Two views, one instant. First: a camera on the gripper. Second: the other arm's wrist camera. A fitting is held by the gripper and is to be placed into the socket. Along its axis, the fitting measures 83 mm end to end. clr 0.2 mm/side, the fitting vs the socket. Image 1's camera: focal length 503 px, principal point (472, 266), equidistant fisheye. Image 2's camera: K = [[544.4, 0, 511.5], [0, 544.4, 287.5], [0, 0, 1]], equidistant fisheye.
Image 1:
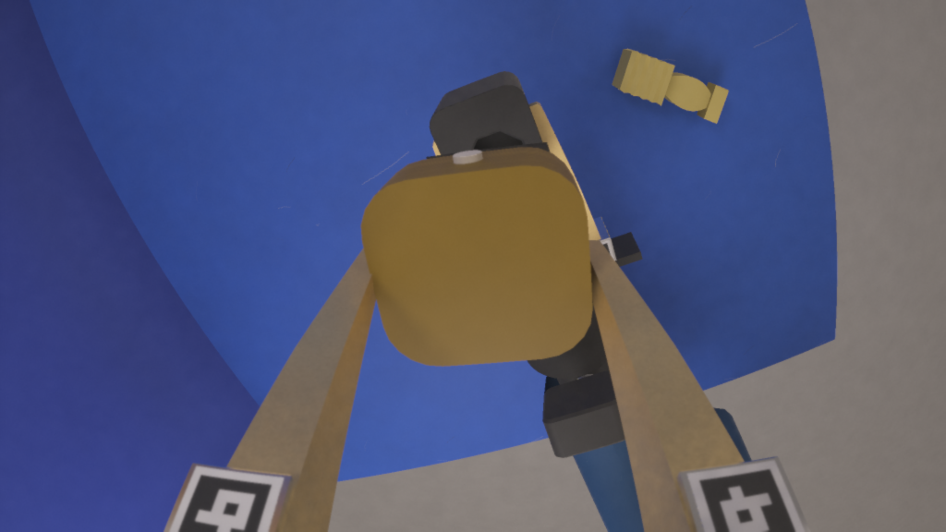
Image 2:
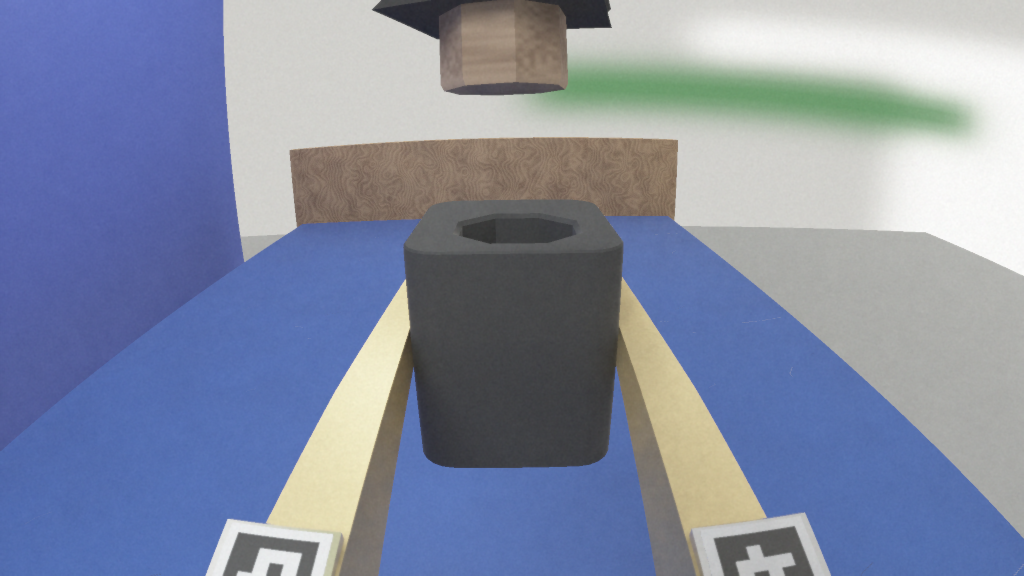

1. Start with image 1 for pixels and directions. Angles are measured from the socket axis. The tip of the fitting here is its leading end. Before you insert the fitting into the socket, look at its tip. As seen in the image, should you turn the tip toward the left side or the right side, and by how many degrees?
The left side, 3 degrees
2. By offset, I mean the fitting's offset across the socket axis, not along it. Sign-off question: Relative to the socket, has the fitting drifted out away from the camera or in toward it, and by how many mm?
Out away from the camera, 1 mm
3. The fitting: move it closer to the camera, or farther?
Closer
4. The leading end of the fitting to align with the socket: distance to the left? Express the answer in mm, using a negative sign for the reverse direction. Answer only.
-2
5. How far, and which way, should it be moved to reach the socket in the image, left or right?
2 mm right
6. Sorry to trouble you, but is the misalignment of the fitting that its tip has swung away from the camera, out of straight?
Yes
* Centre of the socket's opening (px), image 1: (499, 161)
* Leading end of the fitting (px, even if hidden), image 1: (494, 185)
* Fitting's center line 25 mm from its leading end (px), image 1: (491, 204)
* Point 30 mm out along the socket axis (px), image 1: (500, 184)
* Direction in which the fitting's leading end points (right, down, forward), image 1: [0.09, -0.41, 0.91]
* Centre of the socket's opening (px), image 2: (517, 226)
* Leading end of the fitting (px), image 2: (505, 89)
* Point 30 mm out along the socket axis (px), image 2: (516, 87)
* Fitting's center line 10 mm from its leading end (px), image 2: (504, 43)
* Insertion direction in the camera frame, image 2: [0.01, 0.94, 0.35]
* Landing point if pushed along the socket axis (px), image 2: (507, 226)
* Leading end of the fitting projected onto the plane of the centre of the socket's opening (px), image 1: (494, 163)
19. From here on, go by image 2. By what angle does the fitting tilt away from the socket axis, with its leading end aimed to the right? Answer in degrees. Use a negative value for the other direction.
1
